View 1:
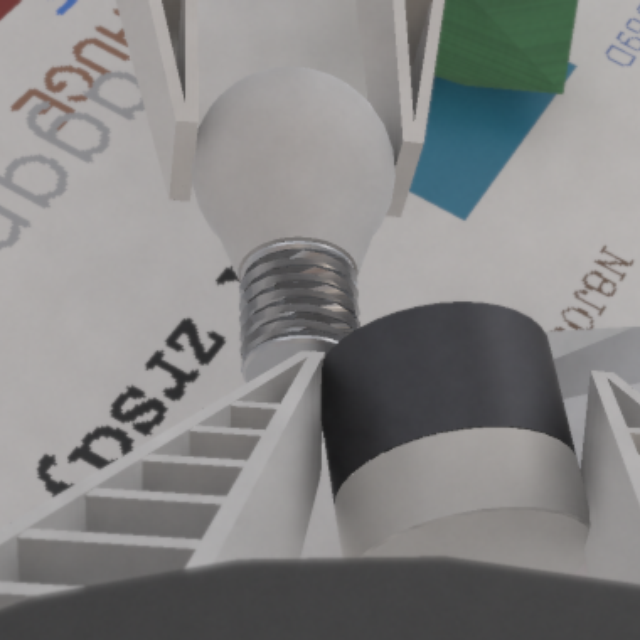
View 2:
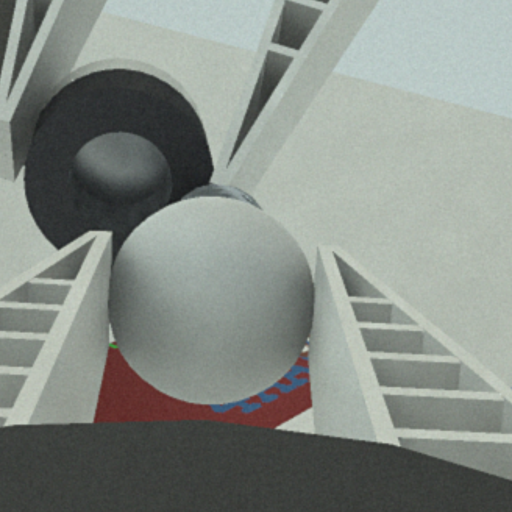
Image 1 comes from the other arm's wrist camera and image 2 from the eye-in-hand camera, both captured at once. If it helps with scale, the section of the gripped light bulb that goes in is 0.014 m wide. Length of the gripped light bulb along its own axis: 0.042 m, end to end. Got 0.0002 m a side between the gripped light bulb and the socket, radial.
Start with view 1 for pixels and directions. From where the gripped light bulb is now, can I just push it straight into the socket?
Not yet. Swing the gripped light bulb's tail end 5.0° left, pivoting on its leading end. Move the gripped light bulb 14.7 mm right and 1.5 mm towards the camera. Then slide it straight in.
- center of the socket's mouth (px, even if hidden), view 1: (434, 369)
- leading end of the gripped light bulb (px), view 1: (302, 374)
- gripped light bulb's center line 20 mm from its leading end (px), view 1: (296, 233)
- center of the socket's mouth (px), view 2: (120, 183)
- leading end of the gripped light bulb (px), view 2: (218, 229)
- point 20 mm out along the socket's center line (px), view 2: (120, 223)
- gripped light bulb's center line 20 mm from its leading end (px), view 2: (214, 275)
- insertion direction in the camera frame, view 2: [-0.13, -0.37, 0.92]
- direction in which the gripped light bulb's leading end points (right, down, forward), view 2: [-0.04, -0.37, 0.93]
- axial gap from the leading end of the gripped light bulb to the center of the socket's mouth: 3.2 mm
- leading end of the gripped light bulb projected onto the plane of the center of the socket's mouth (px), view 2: (216, 223)
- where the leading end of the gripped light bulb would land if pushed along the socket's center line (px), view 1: (305, 398)
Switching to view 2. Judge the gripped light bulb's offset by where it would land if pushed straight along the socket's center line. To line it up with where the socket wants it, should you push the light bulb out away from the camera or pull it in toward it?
Pull in
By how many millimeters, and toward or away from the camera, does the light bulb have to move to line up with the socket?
7.3 mm toward the camera.
